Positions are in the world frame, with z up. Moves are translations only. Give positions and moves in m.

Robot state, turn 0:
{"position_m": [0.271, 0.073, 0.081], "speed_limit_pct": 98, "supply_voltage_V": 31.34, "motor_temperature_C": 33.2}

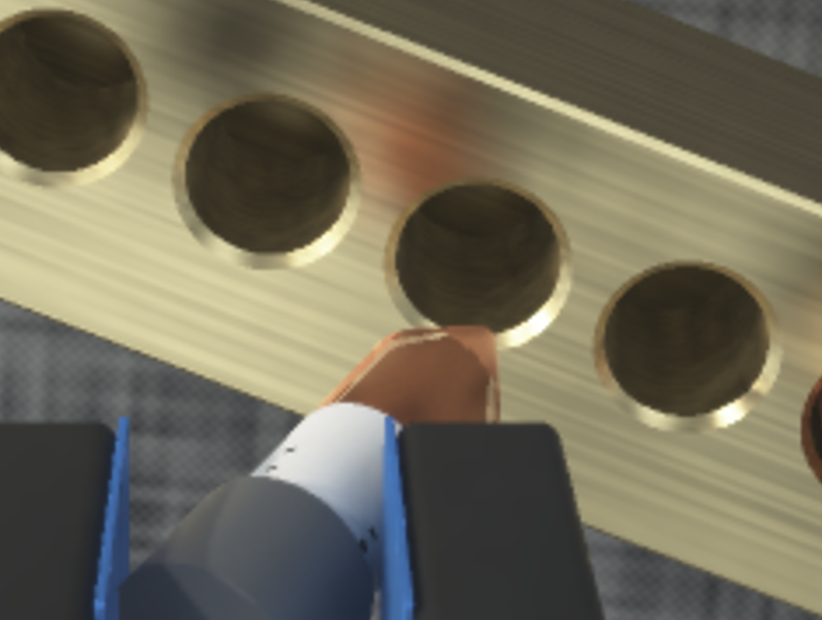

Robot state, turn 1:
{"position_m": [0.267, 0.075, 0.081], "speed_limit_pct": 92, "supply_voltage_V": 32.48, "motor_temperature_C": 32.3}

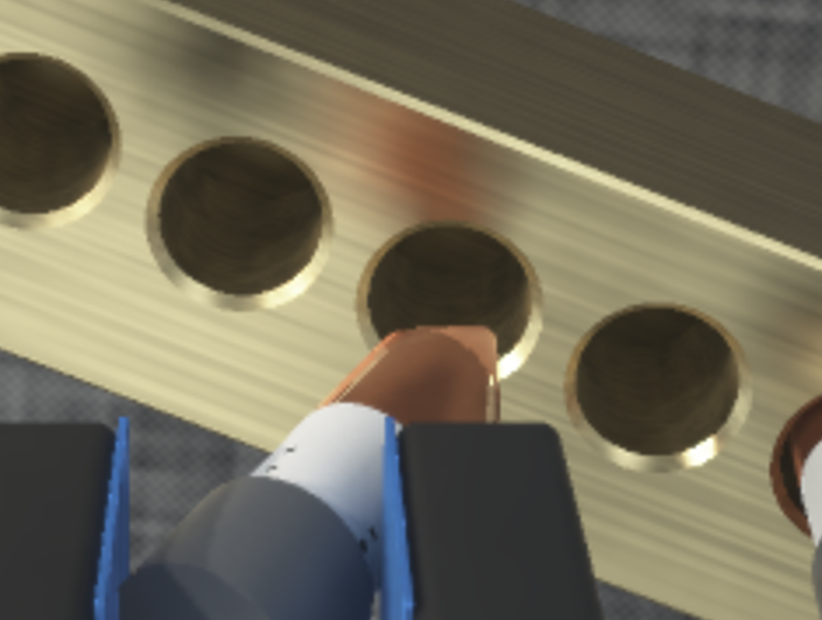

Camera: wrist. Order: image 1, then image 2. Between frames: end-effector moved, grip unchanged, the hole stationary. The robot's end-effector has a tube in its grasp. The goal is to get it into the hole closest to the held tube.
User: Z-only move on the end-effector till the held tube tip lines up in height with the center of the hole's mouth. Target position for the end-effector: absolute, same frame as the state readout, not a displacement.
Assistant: [0.267, 0.075, 0.071]
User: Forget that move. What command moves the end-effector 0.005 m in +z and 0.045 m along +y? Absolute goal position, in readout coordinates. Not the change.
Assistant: [0.267, 0.120, 0.086]
